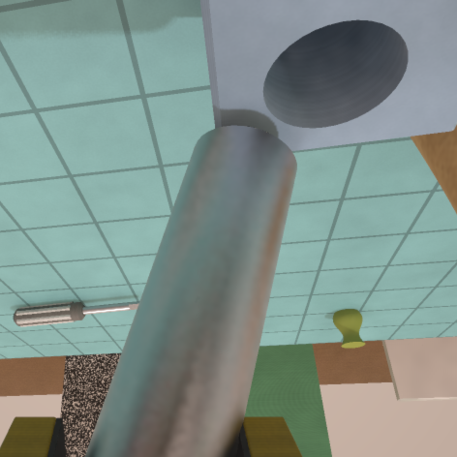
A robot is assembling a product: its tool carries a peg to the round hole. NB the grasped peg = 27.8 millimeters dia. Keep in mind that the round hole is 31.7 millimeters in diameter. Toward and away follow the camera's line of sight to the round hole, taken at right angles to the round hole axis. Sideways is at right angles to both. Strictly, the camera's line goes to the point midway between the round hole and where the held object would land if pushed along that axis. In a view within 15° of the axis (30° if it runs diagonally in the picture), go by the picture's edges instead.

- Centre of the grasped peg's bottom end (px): (245, 157)
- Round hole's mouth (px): (332, 80)
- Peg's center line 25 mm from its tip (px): (223, 234)
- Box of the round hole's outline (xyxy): [263, 20, 407, 128]
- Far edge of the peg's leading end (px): (252, 184)
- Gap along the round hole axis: 3.8 mm
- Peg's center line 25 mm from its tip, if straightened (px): (255, 237)
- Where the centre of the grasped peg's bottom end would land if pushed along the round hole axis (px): (243, 146)
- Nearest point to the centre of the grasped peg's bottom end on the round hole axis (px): (336, 92)
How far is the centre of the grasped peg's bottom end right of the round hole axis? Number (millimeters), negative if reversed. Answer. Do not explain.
-23.8
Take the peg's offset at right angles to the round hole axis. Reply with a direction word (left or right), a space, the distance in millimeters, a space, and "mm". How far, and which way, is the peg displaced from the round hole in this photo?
left 23.8 mm
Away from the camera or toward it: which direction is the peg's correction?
Toward the camera.
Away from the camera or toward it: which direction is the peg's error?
Away from the camera.
